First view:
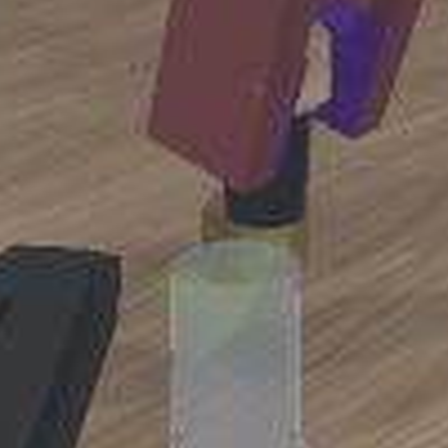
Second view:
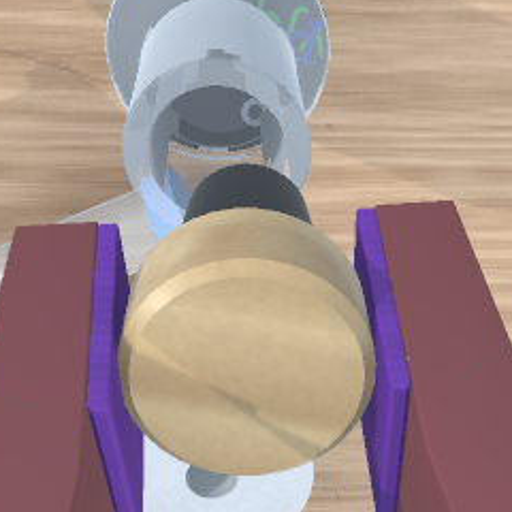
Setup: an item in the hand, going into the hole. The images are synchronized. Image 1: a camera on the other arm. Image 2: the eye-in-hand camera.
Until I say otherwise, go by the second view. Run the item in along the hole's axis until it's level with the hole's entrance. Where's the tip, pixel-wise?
(245, 190)
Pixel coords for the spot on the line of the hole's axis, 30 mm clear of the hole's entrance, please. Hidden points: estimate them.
(216, 281)
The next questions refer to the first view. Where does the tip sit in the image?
(265, 212)
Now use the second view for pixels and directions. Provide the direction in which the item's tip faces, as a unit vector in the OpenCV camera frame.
[-0.07, -0.53, 0.84]
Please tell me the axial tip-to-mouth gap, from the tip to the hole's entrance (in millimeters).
8.4 mm
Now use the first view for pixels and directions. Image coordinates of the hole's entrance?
(234, 263)
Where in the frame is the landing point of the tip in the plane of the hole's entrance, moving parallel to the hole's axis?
(266, 263)
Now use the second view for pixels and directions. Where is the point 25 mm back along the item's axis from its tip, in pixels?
(247, 349)
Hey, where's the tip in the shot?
(247, 221)
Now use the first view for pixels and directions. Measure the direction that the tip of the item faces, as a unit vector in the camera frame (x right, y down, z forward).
[-0.01, 0.96, 0.26]
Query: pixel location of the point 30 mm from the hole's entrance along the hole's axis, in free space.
(230, 80)
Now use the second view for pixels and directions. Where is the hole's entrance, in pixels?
(217, 154)
